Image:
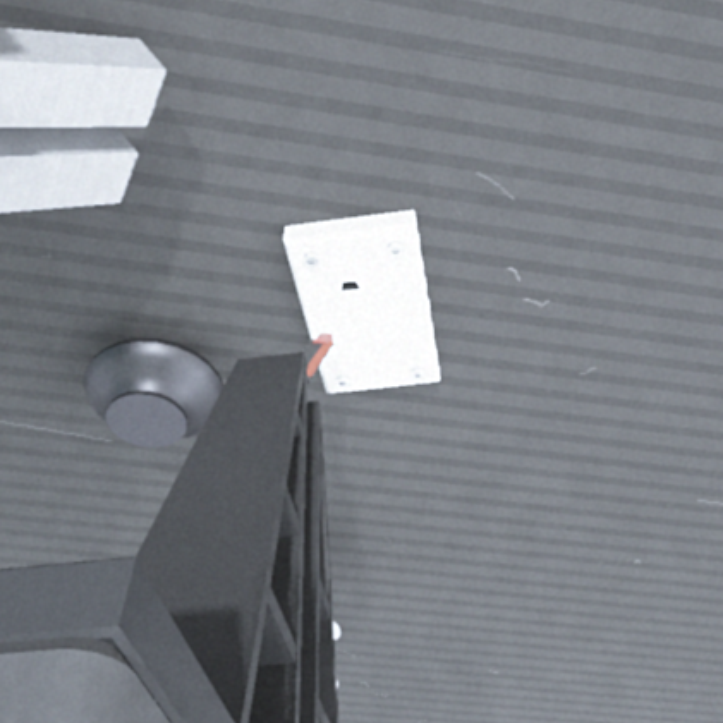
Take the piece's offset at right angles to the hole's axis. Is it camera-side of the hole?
No.

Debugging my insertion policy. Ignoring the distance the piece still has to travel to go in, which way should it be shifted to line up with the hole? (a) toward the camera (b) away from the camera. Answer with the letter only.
a

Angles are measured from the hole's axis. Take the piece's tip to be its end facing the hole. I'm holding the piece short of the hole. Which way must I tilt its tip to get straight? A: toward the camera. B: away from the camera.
A

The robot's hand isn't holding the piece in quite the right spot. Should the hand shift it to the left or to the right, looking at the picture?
It should shift it to the right.

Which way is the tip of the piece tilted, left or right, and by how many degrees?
Right, 10 degrees

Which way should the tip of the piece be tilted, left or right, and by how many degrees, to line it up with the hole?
Left, 10 degrees
